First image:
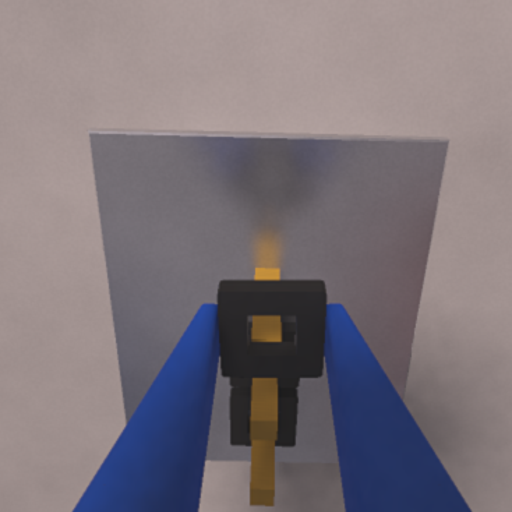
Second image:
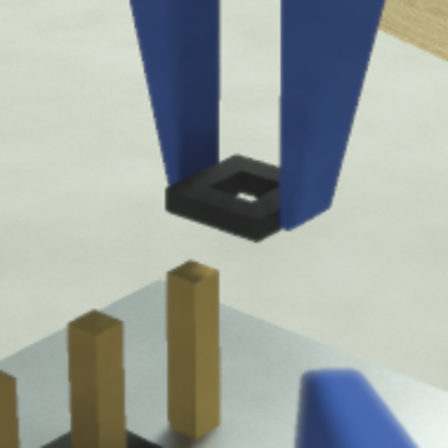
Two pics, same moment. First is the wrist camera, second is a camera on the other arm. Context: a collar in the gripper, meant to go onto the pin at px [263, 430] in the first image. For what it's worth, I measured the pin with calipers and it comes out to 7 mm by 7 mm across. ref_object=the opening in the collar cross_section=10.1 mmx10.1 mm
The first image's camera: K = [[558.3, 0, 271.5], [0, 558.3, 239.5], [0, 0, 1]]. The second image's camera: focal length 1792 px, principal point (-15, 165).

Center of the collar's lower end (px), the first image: (272, 323)
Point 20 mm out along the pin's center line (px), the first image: (262, 497)
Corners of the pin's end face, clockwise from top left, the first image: (250, 420), (277, 420), (276, 440), (250, 439)
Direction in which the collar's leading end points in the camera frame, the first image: [0.00, -0.45, 0.89]
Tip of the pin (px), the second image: (94, 322)
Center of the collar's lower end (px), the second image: (246, 208)
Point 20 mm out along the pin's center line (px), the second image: (91, 218)
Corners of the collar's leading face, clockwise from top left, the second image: (163, 212), (236, 176), (329, 205), (257, 244)
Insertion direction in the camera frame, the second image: [0.05, 0.92, 0.39]
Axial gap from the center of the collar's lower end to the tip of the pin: 8 mm
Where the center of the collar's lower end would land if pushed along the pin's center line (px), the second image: (246, 247)
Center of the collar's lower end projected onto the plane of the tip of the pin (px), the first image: (272, 301)
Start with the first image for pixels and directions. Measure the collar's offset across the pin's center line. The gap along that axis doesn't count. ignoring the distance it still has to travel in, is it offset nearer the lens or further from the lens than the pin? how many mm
nearer the lens, 40 mm
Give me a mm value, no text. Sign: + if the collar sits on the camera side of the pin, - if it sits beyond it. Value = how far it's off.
40
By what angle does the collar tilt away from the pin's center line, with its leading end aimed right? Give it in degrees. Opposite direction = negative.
0
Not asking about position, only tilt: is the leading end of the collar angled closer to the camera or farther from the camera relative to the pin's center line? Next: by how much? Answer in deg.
Farther, 1°
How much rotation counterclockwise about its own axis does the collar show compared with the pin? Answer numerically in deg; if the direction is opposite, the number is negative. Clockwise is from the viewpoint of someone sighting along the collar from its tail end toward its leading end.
2
